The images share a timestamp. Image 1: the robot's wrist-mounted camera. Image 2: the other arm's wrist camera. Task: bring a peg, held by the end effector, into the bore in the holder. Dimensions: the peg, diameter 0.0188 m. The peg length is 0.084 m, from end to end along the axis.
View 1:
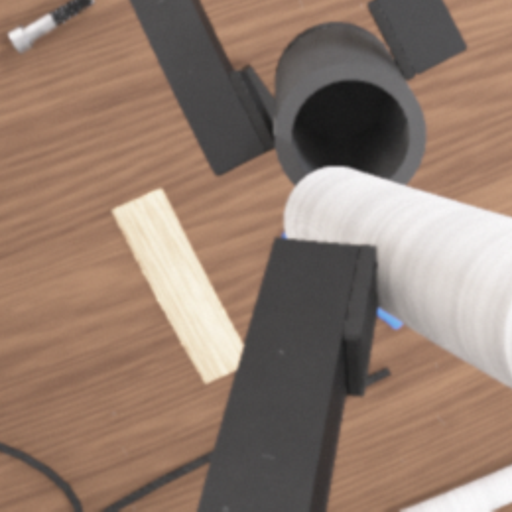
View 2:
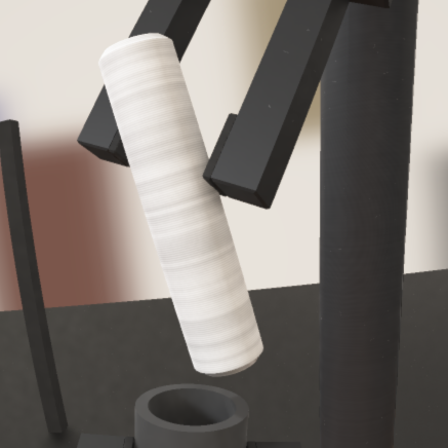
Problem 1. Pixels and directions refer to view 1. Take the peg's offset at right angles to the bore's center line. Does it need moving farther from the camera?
No.
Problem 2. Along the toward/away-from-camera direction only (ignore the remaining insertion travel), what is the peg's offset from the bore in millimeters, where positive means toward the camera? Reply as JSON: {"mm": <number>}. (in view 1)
{"mm": -12}
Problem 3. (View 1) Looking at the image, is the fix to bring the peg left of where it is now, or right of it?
The fix is to bring it right.
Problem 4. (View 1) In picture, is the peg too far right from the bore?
No
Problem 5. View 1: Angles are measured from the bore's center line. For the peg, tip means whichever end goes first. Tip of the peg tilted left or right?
Left
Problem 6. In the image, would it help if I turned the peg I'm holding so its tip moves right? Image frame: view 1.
Yes
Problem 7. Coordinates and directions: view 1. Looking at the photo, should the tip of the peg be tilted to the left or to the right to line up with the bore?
To the right.
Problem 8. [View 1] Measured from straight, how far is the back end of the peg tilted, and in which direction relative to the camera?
8°, toward the camera
